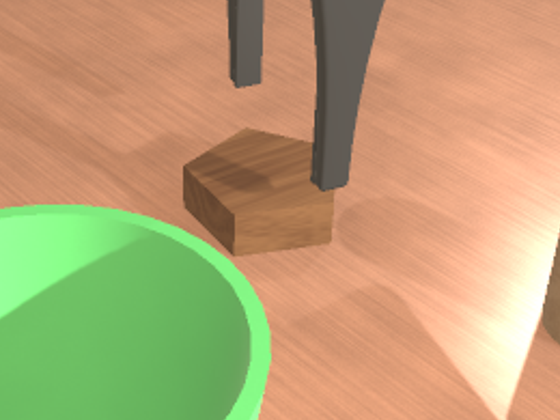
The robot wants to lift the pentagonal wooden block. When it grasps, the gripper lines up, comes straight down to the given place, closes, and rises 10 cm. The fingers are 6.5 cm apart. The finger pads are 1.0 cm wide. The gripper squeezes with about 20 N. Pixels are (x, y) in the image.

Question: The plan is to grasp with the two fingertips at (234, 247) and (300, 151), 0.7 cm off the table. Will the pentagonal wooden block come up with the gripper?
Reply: Yes.
